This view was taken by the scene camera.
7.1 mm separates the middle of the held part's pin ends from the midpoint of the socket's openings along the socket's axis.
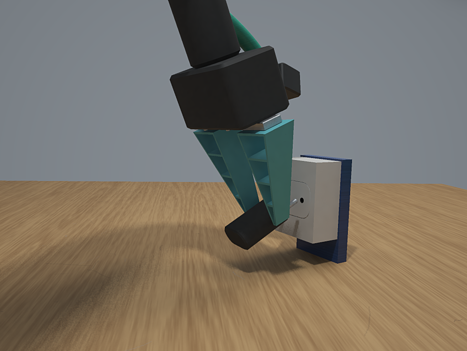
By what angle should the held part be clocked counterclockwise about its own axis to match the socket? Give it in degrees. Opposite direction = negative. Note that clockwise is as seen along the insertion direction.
-1.0

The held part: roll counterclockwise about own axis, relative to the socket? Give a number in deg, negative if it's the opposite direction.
1.0

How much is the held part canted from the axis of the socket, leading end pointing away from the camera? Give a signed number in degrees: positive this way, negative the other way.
-10.7

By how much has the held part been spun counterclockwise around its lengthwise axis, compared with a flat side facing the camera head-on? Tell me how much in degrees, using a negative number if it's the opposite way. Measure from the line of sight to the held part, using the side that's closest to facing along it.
-29.0

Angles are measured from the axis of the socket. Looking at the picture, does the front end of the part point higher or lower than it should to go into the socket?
higher

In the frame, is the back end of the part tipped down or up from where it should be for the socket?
down
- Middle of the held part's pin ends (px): [289, 198]
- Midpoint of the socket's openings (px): [294, 198]
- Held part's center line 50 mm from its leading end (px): [246, 230]
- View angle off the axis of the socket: 49.3 degrees
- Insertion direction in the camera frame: [0.84, -0.05, 0.54]
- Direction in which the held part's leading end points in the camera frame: [0.78, -0.51, 0.36]
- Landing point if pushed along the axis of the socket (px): [295, 197]
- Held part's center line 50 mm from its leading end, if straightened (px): [242, 203]
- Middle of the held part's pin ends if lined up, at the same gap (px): [288, 199]
